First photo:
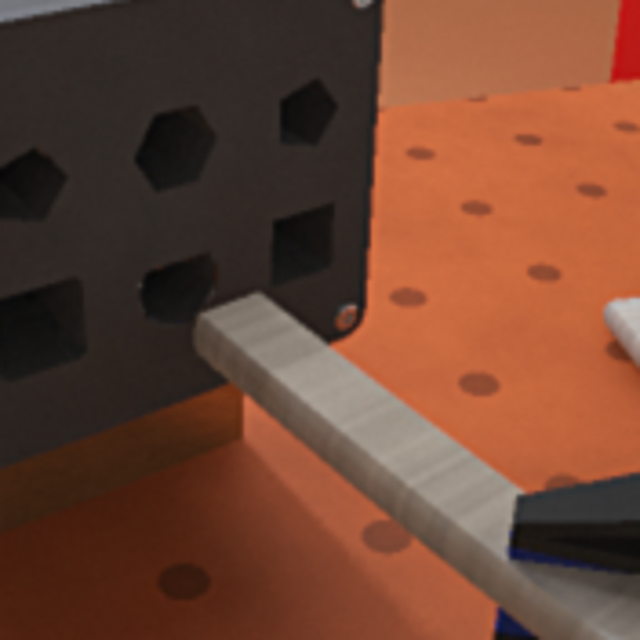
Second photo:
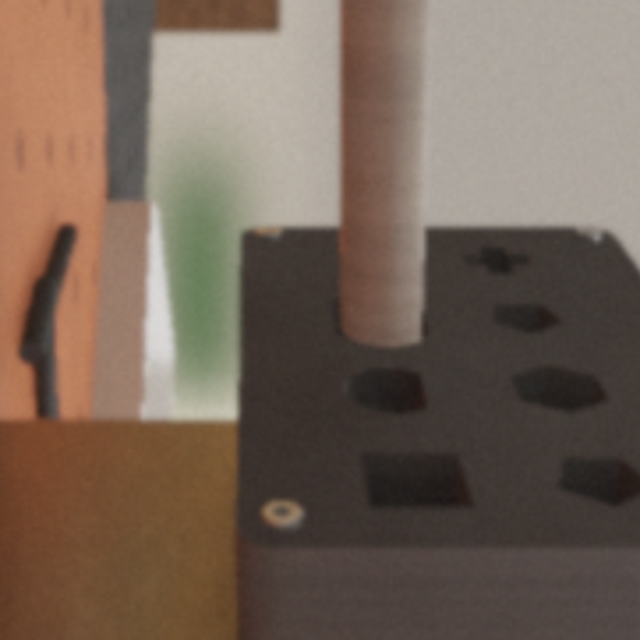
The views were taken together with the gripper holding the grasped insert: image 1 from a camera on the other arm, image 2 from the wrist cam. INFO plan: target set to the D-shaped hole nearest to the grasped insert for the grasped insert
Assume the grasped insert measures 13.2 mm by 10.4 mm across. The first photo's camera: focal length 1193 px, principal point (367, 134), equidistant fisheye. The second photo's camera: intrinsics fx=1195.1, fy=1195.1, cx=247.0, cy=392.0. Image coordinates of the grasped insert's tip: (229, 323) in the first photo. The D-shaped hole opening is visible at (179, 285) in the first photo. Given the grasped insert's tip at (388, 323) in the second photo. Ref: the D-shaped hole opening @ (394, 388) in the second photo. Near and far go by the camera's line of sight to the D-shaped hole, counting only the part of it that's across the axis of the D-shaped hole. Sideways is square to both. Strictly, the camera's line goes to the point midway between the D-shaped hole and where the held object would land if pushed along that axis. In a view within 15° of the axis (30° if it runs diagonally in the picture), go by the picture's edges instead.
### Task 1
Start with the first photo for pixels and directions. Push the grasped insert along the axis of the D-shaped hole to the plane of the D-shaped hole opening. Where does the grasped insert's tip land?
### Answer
(191, 291)
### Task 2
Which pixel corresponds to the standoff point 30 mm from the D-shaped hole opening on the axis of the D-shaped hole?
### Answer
(290, 377)
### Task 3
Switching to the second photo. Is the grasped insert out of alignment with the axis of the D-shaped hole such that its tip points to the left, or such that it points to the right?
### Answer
right
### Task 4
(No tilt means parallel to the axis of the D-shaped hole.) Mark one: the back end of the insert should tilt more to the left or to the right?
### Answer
right
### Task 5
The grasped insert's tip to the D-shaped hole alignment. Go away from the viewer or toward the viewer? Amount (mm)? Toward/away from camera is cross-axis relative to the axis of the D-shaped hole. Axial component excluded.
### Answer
2 mm away
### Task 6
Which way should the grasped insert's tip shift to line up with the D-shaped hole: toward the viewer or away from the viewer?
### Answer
away
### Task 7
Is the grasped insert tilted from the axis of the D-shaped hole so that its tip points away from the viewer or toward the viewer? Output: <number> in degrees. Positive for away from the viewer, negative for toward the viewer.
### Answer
2
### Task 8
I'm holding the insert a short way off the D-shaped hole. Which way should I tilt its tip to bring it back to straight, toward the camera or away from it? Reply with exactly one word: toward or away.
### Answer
toward
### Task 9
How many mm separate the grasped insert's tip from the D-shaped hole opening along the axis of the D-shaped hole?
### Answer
11 mm
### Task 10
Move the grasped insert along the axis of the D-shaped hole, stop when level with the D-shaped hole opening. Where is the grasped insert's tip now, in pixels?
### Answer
(383, 395)
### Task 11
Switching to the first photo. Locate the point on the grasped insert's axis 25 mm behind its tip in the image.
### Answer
(333, 408)
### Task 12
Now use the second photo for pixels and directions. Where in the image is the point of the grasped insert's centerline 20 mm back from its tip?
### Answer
(391, 186)
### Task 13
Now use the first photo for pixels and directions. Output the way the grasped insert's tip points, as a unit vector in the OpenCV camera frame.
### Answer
[-0.65, -0.37, 0.66]
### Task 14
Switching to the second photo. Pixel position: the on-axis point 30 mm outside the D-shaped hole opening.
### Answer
(408, 188)
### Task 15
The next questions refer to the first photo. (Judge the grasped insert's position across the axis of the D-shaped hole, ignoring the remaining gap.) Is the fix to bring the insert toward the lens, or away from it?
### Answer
Toward the lens, 3 mm.
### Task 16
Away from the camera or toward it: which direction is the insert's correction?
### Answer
Toward the camera.
